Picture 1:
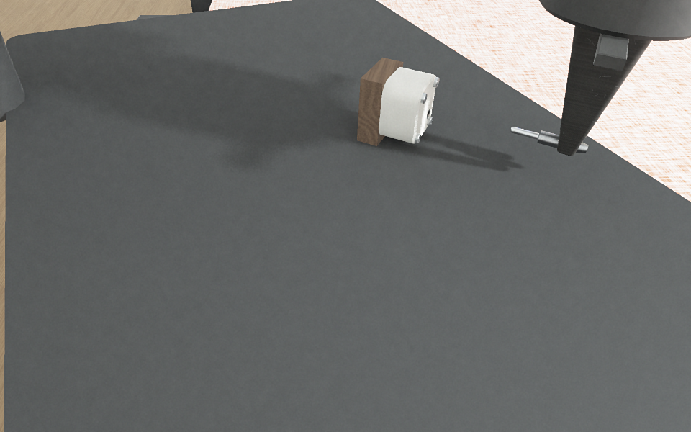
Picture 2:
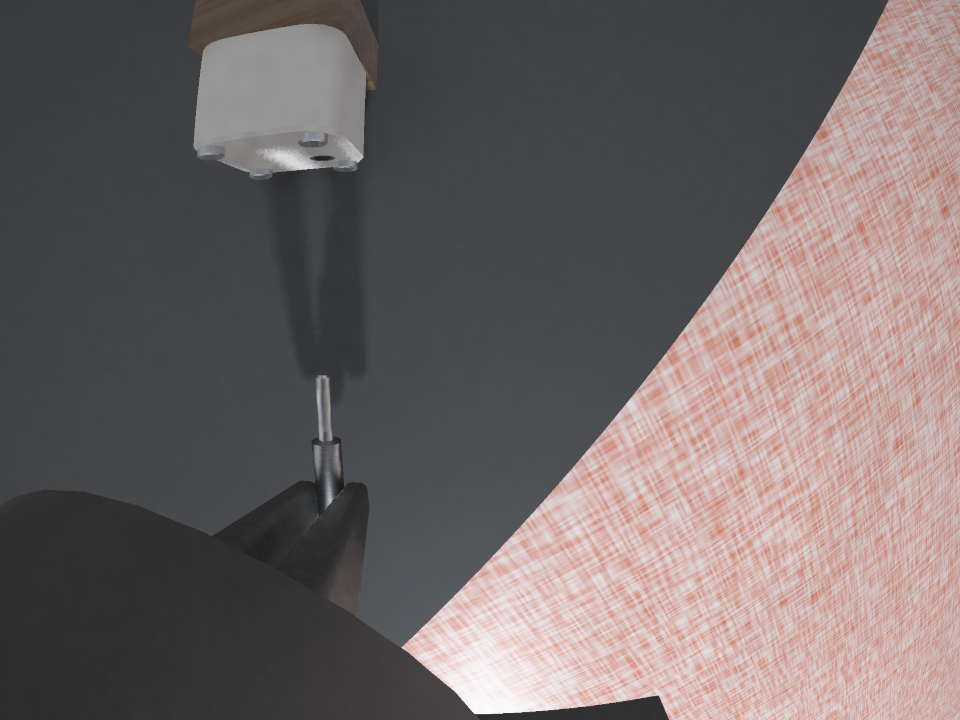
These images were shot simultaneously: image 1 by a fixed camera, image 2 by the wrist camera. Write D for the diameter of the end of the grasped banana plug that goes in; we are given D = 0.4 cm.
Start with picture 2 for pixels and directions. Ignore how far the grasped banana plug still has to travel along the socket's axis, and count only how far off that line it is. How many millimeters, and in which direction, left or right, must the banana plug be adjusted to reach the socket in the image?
1.2 mm, right

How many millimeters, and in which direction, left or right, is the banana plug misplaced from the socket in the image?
1.2 mm, left

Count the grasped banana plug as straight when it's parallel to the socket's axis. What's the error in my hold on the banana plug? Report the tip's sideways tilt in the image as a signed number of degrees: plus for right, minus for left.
2°

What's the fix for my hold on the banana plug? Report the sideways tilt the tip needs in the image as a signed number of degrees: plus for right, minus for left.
-2°

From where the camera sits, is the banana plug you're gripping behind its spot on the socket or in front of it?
In front

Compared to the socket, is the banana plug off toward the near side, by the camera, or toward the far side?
Toward the near side, 4.2 mm.
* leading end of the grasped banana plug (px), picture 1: (511, 129)
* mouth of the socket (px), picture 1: (428, 114)
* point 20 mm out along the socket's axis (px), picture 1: (456, 121)
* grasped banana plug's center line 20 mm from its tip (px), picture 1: (542, 137)
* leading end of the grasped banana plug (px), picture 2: (322, 374)
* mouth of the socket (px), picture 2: (322, 158)
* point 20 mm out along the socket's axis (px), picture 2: (322, 233)
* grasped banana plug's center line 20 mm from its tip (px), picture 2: (326, 447)
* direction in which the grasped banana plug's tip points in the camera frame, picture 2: [0.03, -0.98, -0.18]
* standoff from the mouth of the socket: 5.60 cm
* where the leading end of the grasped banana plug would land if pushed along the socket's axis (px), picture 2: (318, 154)
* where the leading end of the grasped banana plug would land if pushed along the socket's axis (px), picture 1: (429, 108)

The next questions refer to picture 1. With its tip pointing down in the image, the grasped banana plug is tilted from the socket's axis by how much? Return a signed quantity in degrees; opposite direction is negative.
-1

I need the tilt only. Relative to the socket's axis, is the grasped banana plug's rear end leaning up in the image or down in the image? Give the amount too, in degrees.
1° down
